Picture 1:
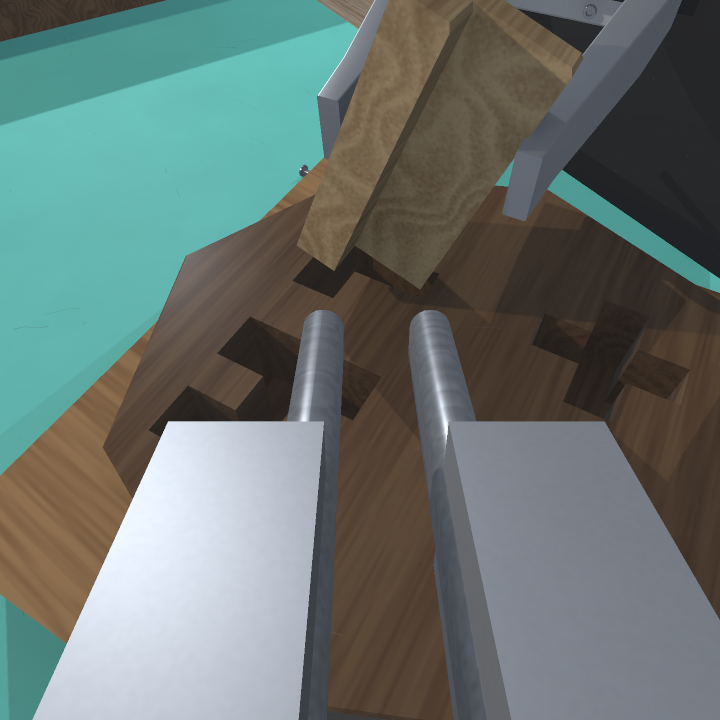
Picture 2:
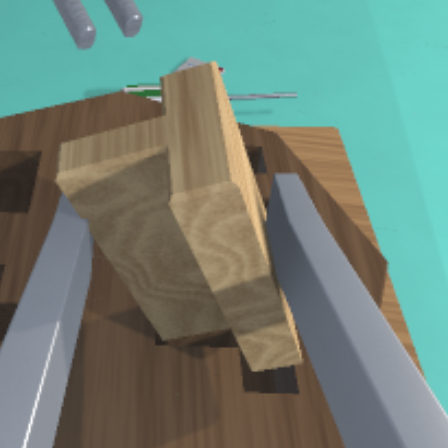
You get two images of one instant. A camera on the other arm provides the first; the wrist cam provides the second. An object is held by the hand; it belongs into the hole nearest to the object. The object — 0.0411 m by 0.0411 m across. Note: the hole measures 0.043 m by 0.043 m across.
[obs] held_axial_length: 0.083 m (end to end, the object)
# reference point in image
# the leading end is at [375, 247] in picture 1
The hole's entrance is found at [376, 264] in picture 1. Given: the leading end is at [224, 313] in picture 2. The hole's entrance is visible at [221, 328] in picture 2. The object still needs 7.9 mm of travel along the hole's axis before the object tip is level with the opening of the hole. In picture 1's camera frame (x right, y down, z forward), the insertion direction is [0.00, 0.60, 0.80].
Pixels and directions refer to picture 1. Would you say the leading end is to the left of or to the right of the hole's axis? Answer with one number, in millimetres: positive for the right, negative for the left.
0

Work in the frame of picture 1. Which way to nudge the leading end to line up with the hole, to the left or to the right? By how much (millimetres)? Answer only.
0 mm

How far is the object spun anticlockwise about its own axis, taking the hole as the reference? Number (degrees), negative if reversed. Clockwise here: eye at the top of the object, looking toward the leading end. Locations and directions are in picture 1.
2

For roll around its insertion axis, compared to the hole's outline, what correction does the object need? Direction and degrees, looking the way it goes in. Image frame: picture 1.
Clockwise 2°

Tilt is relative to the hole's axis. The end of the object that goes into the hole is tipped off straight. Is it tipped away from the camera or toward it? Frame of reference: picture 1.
away

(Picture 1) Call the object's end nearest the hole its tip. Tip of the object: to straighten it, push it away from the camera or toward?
Toward

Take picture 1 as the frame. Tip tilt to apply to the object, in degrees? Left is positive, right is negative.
-19°
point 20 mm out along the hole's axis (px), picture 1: [377, 219]
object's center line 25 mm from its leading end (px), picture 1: [404, 195]
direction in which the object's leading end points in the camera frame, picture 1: [-0.33, 0.48, 0.81]
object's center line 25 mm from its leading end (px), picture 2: [204, 272]
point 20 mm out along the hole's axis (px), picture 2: [227, 291]
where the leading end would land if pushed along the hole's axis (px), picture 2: [222, 327]
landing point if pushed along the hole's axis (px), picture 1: [375, 264]
